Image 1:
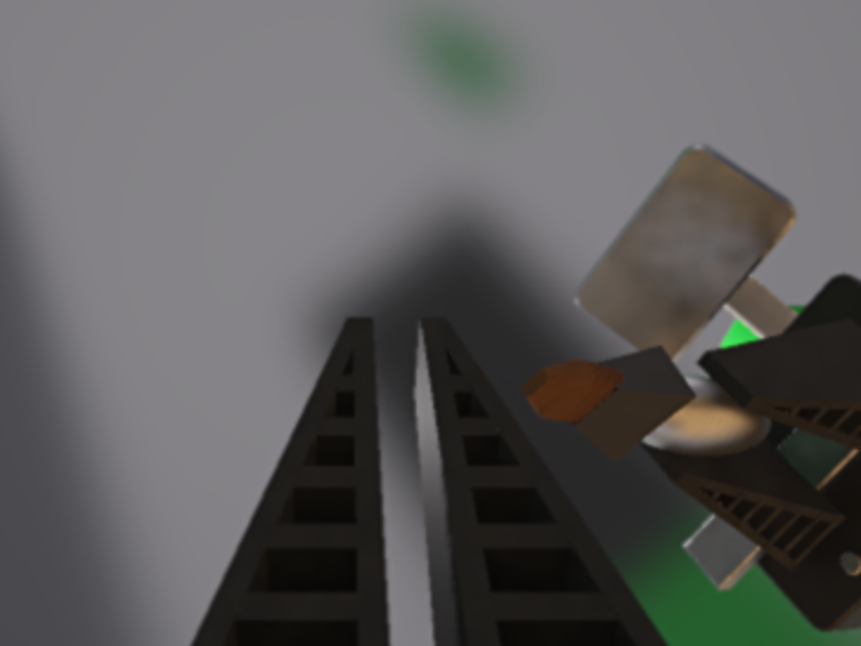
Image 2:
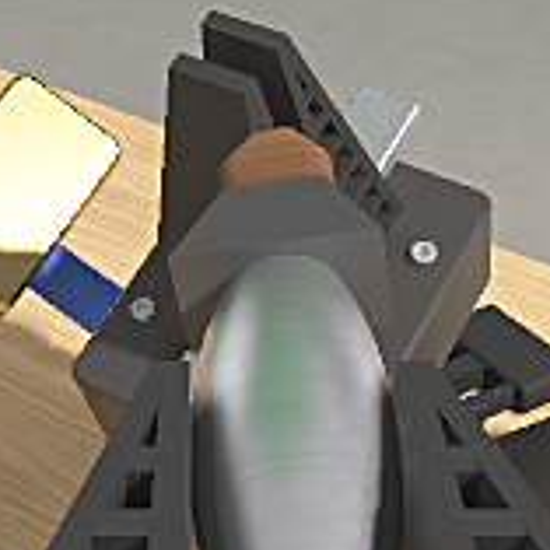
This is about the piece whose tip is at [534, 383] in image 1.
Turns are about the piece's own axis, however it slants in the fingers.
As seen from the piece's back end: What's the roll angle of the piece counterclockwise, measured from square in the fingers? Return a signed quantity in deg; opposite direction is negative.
10
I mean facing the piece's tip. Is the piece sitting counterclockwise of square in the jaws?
No
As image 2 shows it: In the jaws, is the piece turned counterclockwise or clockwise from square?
Counterclockwise
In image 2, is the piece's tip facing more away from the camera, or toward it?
Away
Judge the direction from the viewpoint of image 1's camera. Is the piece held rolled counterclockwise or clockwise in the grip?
Clockwise
